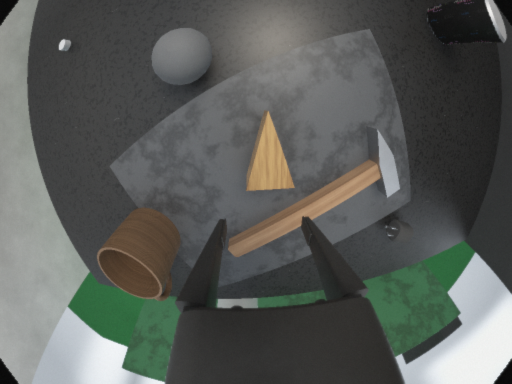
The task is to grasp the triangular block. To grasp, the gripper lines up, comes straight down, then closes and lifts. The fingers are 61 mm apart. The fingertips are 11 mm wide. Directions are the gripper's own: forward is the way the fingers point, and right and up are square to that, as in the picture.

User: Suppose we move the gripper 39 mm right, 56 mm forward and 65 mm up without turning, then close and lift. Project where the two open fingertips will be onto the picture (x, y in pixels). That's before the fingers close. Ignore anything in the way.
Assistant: [270, 131] and [329, 133]

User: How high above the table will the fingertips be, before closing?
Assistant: 21 mm

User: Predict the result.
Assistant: A finger hits the triangular block on the way in.

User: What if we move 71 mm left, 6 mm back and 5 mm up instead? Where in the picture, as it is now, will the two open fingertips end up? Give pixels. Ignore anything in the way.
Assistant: [144, 222] and [212, 223]

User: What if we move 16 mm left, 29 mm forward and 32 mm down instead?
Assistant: [217, 232] and [276, 231]

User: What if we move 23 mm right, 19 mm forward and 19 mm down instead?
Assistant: [255, 228] and [317, 225]

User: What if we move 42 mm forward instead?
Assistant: [230, 200] and [291, 198]

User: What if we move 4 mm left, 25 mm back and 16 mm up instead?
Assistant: [215, 226] and [307, 223]

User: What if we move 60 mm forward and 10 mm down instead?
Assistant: [233, 200] and [287, 199]

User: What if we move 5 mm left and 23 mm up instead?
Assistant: [217, 198] and [298, 196]

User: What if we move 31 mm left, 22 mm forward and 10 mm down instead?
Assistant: [198, 219] and [262, 218]
